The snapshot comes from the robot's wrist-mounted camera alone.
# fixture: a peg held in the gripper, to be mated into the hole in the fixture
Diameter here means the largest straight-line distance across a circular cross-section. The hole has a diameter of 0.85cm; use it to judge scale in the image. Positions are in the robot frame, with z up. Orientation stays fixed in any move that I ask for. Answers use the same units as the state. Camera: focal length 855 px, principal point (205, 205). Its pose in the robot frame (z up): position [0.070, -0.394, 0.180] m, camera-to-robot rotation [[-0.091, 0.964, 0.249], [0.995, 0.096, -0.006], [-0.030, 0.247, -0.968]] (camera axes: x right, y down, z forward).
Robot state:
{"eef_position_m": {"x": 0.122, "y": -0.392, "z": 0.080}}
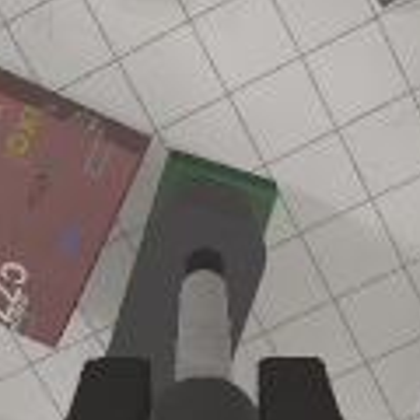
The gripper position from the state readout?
{"x": 0.122, "y": -0.392, "z": 0.080}
